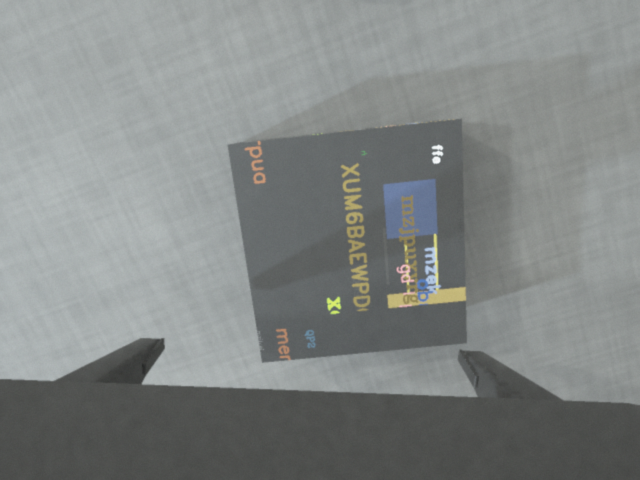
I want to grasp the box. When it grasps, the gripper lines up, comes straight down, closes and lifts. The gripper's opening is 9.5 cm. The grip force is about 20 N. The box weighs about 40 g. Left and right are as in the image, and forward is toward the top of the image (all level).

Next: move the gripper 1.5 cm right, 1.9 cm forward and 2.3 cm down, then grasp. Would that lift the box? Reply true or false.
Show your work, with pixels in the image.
Open fingertips: [222, 266] and [483, 277]
Their height above the table: 2.2 cm
Way in: clear.
The fingers overlap it by 0.5 cm from their tips.
Width at the pads: 7.6 cm
Once gripped, the pads press on it about 10° from head-on.
Weight: about 40 g
Center of mass: [351, 240], 1.0 cm horizontally from the middle of where it's gripped
The pads can hold that.
Answer: true

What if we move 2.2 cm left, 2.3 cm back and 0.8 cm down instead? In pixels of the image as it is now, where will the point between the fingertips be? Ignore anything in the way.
[250, 396]

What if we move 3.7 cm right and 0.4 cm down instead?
[424, 343]

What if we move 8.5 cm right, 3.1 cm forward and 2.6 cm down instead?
[545, 236]

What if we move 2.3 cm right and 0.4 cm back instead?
[383, 360]
